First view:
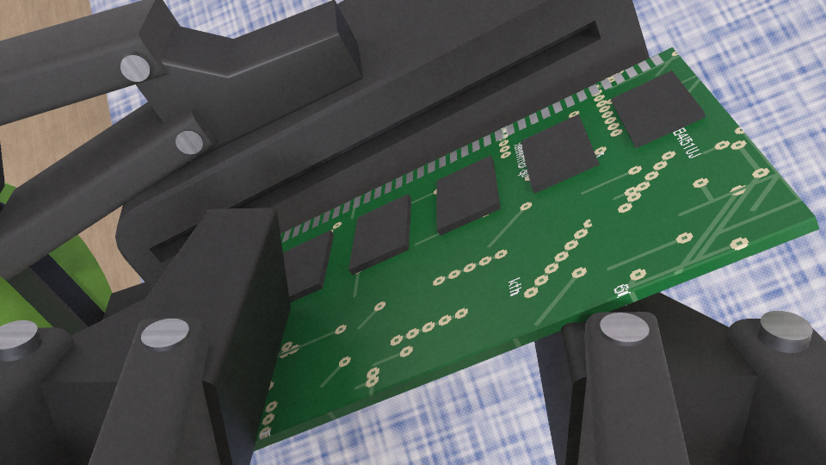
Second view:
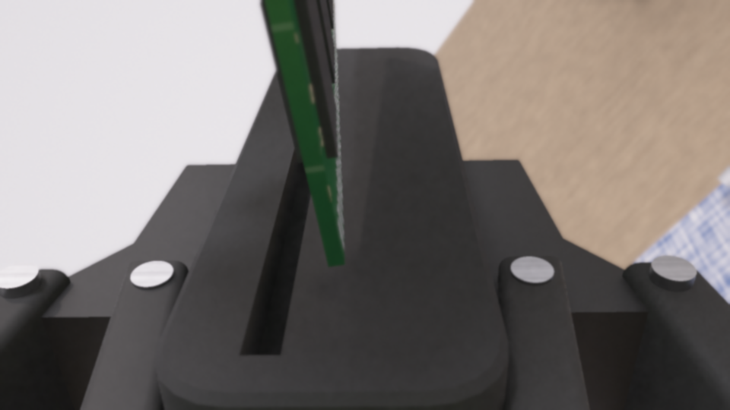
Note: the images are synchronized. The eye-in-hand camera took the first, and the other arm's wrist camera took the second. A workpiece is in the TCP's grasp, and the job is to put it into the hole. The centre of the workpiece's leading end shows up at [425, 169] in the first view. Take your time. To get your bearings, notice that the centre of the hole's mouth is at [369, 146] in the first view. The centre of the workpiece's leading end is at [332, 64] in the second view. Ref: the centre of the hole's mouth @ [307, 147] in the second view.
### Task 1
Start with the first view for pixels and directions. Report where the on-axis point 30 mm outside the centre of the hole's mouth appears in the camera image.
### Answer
[396, 239]
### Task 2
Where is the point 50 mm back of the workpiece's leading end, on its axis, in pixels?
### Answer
[420, 369]
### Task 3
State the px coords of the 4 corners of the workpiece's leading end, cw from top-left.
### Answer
[222, 260], [659, 52], [662, 61], [228, 267]
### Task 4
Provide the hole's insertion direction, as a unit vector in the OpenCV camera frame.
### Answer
[-0.17, -0.53, 0.83]
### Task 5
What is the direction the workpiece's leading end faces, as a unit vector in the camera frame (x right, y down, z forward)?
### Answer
[0.02, -0.51, 0.86]
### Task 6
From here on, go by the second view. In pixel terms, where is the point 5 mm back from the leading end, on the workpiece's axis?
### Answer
[326, 32]
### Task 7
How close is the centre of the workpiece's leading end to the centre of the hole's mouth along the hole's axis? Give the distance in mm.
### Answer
9.6 mm
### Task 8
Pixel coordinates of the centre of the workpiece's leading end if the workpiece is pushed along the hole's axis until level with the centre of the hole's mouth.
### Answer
[335, 127]
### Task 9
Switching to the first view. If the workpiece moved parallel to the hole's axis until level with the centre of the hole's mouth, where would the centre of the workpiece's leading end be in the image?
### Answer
[415, 143]
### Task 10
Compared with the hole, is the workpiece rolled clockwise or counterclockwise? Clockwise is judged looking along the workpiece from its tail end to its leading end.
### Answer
Counterclockwise
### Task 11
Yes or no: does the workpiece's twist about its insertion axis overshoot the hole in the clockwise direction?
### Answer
No
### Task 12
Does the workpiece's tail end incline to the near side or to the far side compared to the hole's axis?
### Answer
Near side
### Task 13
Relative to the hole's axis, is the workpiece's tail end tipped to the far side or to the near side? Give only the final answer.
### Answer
Near side
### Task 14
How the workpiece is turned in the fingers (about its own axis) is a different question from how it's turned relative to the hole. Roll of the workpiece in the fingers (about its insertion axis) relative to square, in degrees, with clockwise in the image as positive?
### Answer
-26°
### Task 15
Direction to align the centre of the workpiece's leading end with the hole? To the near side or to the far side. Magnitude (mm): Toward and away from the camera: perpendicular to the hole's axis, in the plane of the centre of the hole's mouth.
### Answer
Near side, 2.4 mm
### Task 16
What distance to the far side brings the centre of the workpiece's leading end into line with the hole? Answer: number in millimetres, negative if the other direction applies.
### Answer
-2.4
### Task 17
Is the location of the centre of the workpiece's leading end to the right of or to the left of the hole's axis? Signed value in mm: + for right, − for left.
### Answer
+7.7
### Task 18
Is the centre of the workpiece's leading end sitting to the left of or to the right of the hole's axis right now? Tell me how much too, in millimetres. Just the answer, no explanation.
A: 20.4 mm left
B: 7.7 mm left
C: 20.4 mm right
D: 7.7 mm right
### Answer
D
